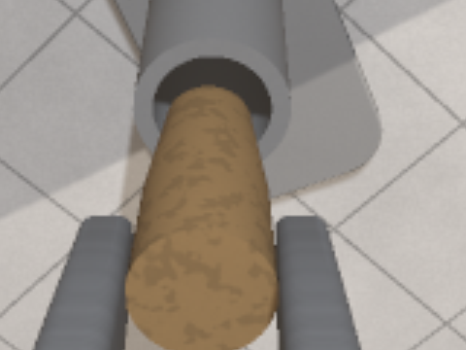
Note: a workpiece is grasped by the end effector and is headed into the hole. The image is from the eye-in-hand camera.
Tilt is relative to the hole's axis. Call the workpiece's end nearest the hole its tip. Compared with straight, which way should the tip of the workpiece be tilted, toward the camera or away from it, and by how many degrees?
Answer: Toward the camera, 2°
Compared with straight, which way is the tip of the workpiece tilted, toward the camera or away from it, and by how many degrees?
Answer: Away from the camera, 2°
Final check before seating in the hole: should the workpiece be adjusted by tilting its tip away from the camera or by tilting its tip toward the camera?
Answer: It should be adjusted by tilting its tip 2° toward the camera.
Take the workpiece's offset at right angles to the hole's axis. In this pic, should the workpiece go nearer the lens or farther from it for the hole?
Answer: Nearer
